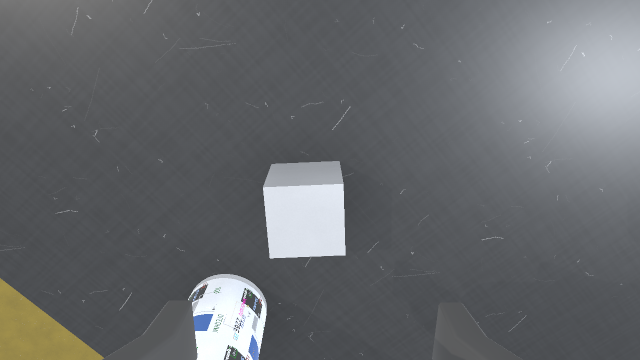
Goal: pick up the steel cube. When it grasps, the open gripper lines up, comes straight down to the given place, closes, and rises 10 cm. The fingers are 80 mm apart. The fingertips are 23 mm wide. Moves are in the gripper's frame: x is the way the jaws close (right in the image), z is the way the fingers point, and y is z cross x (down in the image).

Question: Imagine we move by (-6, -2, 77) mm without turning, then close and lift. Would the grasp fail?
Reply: Yes.

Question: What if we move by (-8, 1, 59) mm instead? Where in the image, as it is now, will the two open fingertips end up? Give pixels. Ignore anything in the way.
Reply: (213, 248) and (383, 249)

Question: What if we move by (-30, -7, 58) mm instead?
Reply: (162, 232) and (337, 234)

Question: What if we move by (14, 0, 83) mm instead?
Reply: (266, 223) and (418, 224)

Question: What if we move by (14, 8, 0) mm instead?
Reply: (239, 350) and (475, 351)

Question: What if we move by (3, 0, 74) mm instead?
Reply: (242, 231) and (401, 232)

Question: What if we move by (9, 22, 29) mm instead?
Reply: (240, 326) and (431, 327)

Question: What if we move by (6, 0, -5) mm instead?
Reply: (210, 340) and (458, 341)
